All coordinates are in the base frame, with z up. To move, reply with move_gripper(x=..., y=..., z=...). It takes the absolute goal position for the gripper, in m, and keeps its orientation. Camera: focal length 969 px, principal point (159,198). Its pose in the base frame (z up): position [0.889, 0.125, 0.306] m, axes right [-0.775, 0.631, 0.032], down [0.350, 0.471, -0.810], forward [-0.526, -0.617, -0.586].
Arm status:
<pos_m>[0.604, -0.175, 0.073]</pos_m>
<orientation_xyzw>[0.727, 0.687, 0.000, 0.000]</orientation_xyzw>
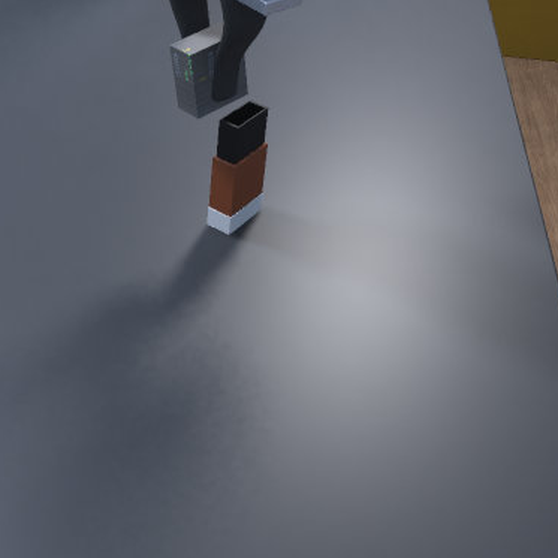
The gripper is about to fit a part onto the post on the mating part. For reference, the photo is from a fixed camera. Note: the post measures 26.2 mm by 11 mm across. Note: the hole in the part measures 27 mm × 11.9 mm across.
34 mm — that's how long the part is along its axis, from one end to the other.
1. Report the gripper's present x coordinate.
0.604 m
